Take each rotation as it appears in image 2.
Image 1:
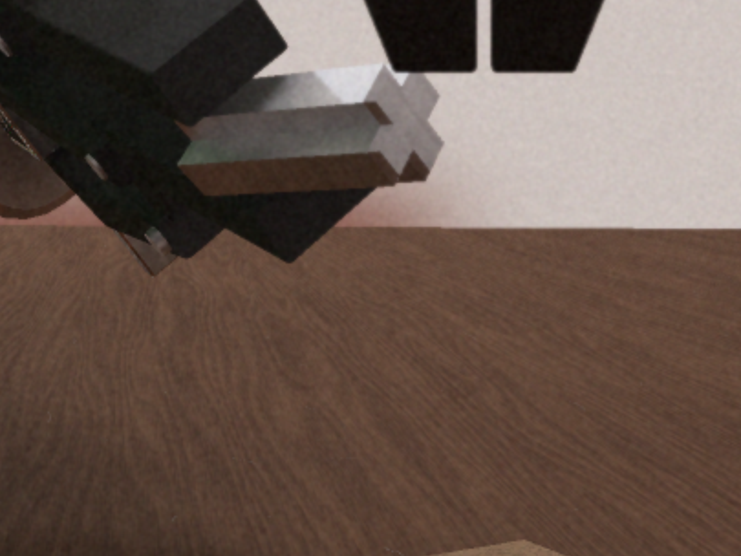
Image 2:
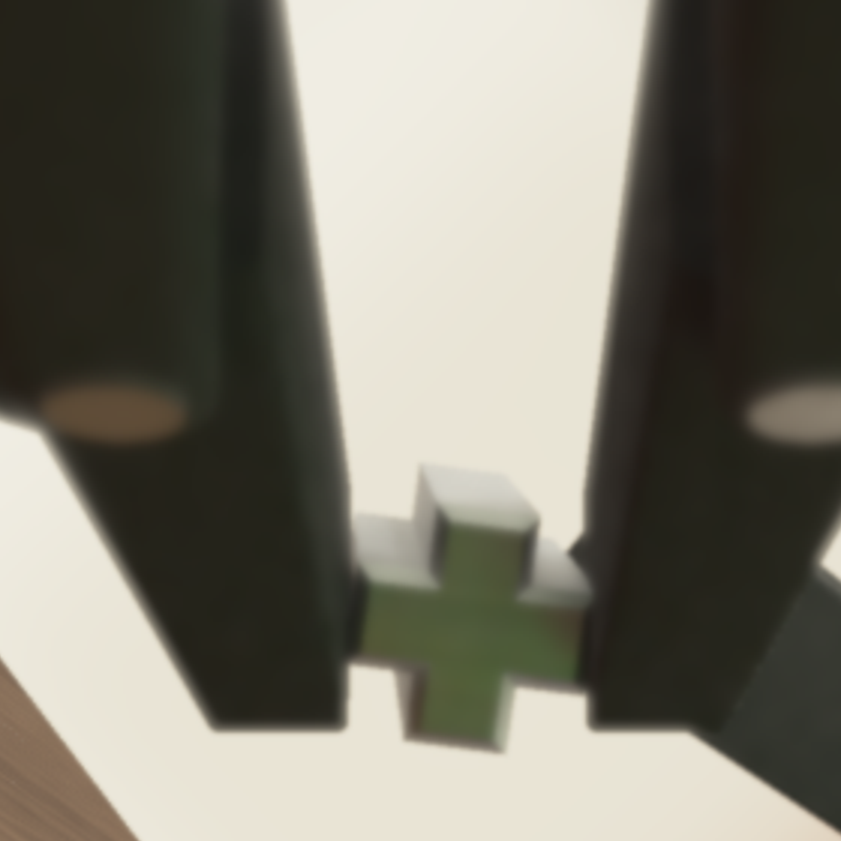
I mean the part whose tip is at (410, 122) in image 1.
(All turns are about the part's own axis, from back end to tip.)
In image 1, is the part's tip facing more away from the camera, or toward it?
Toward
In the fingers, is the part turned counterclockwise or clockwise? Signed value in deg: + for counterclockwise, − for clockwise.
-8
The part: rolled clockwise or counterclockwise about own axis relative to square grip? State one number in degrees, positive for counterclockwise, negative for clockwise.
-8
